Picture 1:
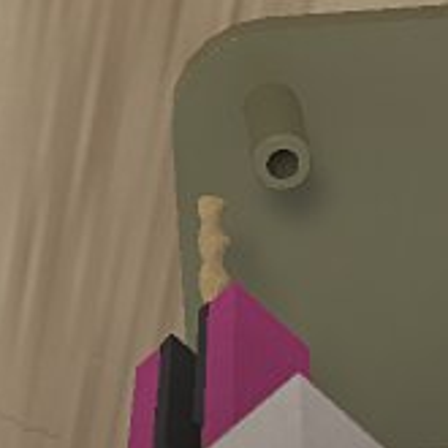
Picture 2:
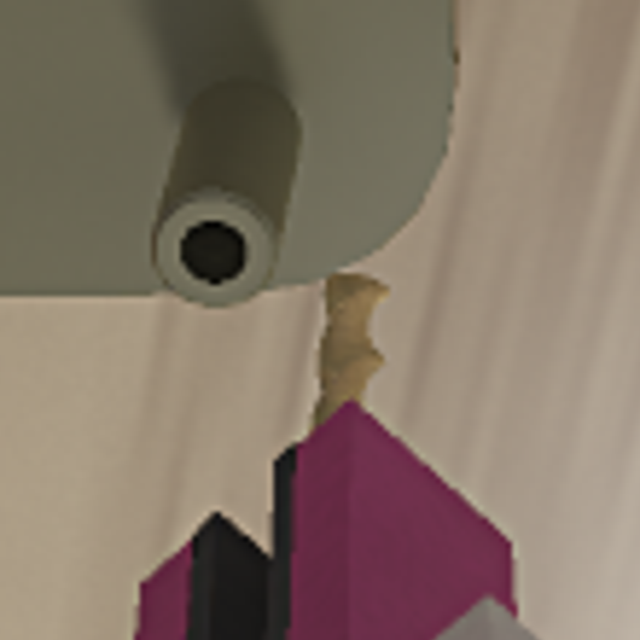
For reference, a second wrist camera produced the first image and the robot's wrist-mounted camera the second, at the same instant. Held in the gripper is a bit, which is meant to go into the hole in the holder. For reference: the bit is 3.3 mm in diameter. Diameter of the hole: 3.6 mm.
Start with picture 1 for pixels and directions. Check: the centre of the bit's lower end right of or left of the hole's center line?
Left
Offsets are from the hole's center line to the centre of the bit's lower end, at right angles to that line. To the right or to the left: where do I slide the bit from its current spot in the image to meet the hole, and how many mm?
To the right, 8.1 mm
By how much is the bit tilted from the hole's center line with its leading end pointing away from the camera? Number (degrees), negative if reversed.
-1
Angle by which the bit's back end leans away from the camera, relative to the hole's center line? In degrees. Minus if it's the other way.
+1
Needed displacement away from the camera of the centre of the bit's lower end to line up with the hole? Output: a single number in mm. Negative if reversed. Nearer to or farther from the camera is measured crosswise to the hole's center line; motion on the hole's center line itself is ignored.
-0.2
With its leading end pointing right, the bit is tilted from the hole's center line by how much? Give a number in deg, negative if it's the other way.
+2
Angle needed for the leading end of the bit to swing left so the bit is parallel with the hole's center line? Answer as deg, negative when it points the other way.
+2
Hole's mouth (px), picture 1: (282, 164)
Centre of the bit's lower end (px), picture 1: (213, 202)
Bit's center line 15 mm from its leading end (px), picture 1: (215, 270)
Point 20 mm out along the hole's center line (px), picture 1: (299, 244)
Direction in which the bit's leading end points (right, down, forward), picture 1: [0.00, -0.47, 0.88]
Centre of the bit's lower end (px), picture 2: (357, 287)
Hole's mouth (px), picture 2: (213, 252)
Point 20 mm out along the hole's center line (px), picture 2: (172, 426)
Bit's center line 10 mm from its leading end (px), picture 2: (350, 370)
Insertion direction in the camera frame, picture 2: [0.09, -0.43, 0.90]
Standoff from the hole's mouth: 6.7 mm
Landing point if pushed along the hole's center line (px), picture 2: (365, 233)
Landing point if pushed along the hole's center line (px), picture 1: (210, 177)
